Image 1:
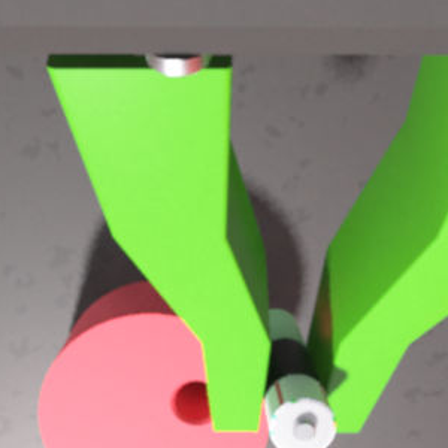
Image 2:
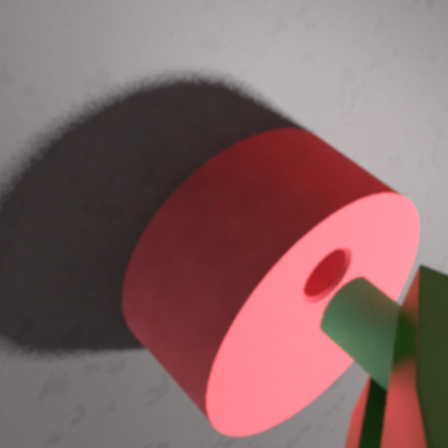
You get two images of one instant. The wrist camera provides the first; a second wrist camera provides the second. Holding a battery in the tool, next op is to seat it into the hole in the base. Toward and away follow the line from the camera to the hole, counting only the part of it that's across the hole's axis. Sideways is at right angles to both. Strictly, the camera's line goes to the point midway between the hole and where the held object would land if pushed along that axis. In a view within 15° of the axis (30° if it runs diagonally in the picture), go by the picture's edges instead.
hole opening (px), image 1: [196, 402]
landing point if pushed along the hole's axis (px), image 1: [266, 299]
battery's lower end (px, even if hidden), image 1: [274, 330]
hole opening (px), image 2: [328, 275]
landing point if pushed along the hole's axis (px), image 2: [253, 225]
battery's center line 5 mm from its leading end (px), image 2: [365, 322]
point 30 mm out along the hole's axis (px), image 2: [430, 362]
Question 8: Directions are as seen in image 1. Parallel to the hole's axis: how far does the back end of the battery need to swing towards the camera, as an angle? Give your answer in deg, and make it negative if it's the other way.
0
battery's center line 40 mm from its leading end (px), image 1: [299, 416]
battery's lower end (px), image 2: [343, 303]
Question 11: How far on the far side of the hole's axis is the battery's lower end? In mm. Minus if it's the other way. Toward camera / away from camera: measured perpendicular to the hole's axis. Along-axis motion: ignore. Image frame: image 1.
-27.9
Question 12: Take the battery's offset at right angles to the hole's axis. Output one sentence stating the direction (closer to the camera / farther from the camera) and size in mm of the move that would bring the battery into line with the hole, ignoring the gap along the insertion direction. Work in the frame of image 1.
Move it 27.9 mm farther from the camera.
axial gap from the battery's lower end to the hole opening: 23.0 mm
